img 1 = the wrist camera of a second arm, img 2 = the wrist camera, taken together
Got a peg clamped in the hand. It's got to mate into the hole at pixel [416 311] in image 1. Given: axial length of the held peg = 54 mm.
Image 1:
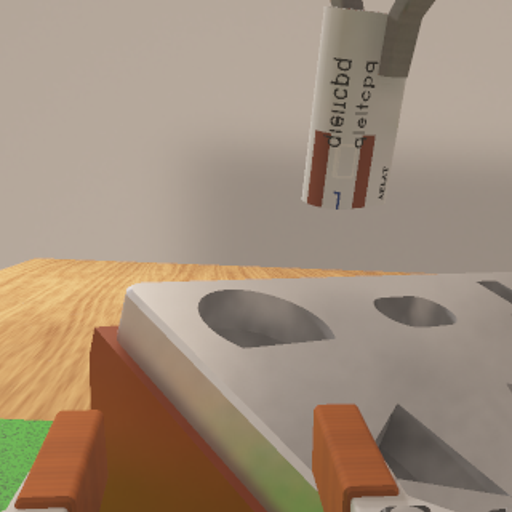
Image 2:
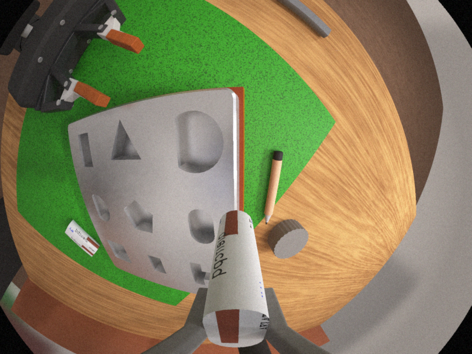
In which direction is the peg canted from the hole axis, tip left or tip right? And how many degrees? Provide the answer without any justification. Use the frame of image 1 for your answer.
right, 10 degrees
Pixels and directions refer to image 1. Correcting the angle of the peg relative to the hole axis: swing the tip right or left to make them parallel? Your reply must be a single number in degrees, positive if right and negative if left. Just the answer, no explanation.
-10
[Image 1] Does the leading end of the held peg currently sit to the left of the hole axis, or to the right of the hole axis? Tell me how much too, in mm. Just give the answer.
left, 34.0 mm
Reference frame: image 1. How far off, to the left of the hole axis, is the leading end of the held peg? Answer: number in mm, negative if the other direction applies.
34.0
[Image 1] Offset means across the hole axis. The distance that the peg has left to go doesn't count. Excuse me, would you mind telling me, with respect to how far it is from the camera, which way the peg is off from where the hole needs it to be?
Too far from the camera
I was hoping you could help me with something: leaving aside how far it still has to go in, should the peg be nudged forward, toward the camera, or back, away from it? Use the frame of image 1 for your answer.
forward
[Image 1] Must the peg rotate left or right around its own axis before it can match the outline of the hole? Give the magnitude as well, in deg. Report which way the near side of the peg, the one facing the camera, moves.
0 degrees
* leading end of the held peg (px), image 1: x=344, y=200
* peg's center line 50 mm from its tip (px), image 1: x=369, y=28
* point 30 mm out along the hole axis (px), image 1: x=451, y=225
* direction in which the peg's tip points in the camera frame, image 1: [-0.10, 0.89, 0.45]
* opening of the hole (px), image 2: x=201, y=227
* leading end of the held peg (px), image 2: x=236, y=235
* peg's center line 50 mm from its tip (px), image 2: x=236, y=321
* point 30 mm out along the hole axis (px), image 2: x=186, y=256
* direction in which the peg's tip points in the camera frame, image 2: [0.00, -0.23, 0.97]
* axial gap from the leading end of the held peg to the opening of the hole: 25.0 mm
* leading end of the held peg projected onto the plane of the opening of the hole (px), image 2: x=241, y=211
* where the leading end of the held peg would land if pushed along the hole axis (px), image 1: x=320, y=271
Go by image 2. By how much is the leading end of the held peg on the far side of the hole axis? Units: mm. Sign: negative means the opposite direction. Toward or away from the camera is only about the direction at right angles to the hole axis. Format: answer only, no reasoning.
-26.6
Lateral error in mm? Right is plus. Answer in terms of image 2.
21.8 mm
